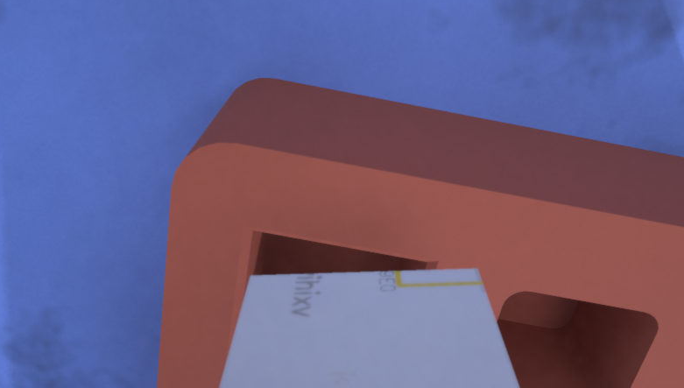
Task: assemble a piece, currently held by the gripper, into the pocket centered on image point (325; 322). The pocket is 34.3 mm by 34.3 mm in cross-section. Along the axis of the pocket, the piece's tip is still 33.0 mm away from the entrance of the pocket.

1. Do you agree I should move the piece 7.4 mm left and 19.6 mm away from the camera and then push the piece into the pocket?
No. Swing the piece's tail end 2° left, pivoting on its tip. Roll it 13° clockwise, as seen from its tail end. Then make that move, and slide it straight in.
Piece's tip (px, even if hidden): x=366, y=360
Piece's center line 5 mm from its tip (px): x=367, y=384
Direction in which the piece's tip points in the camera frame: [0.00, -0.39, 0.92]
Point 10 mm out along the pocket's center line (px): x=321, y=355
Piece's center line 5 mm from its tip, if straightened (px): x=365, y=385
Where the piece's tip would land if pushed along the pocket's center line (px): x=370, y=241
